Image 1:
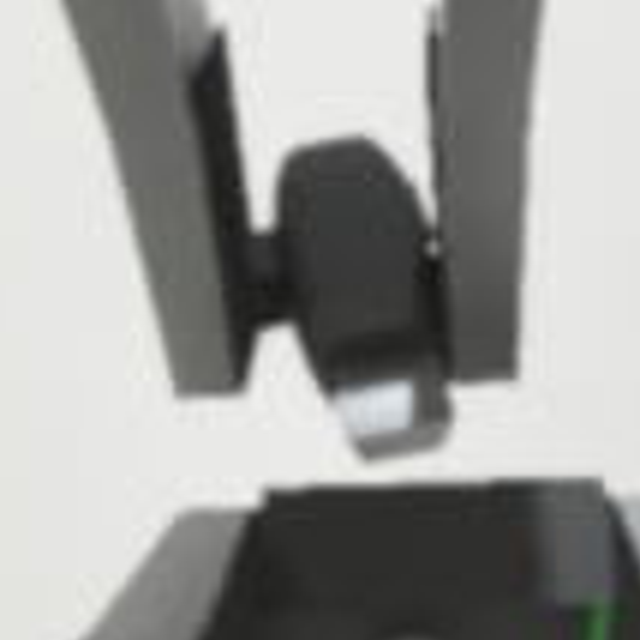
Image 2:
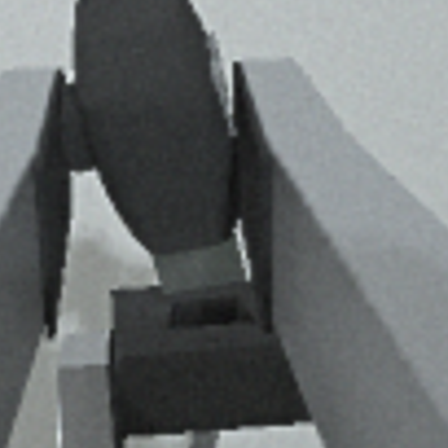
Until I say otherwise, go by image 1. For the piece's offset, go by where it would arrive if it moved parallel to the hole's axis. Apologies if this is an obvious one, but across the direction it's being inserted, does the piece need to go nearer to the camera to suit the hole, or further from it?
further
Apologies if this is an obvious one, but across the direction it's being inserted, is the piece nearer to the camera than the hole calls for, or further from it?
nearer
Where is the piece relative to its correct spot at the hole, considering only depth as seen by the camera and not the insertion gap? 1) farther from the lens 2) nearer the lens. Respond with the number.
2
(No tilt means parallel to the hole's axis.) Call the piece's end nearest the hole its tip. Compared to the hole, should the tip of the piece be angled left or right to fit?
Left.
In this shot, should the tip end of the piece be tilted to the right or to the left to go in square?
It should be tilted to the left.
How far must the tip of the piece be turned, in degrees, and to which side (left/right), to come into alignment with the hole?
10 degrees, left
